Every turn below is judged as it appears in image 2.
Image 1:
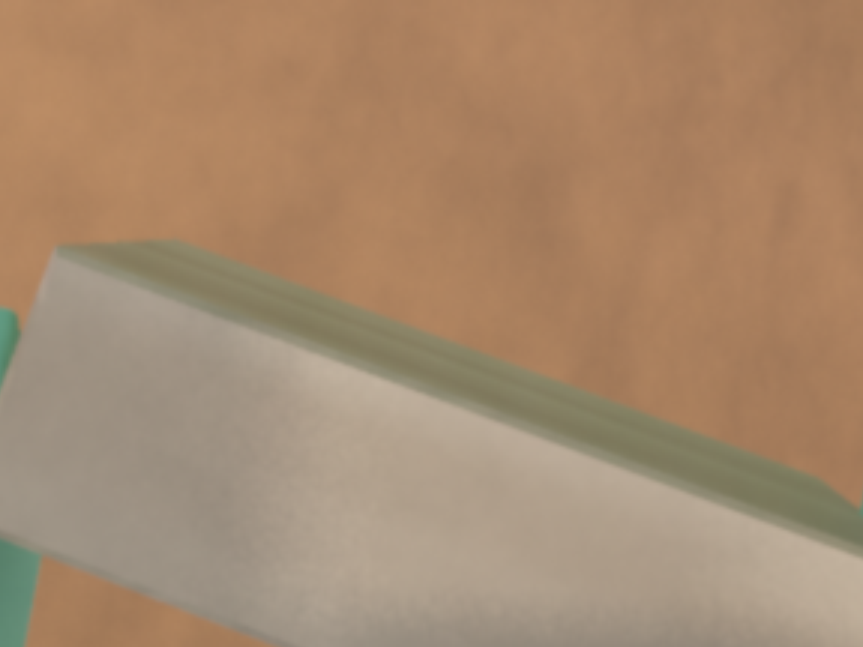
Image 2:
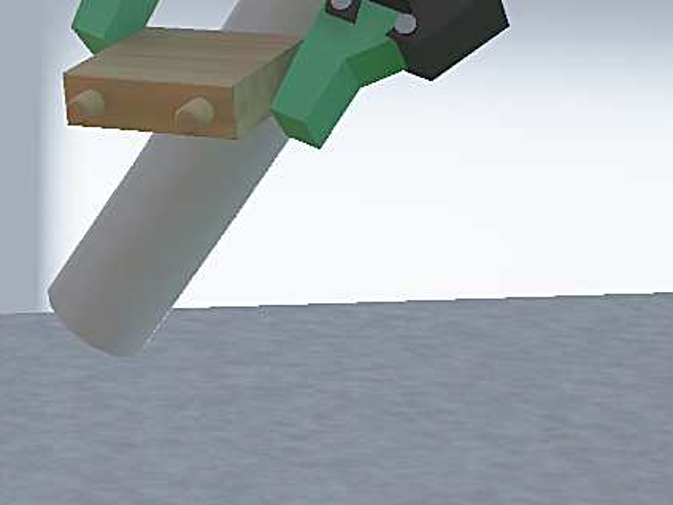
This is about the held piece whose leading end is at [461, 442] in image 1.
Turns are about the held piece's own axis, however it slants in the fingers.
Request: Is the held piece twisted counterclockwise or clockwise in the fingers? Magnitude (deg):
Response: Counterclockwise, 18°
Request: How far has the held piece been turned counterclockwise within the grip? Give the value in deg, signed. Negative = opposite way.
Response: 18
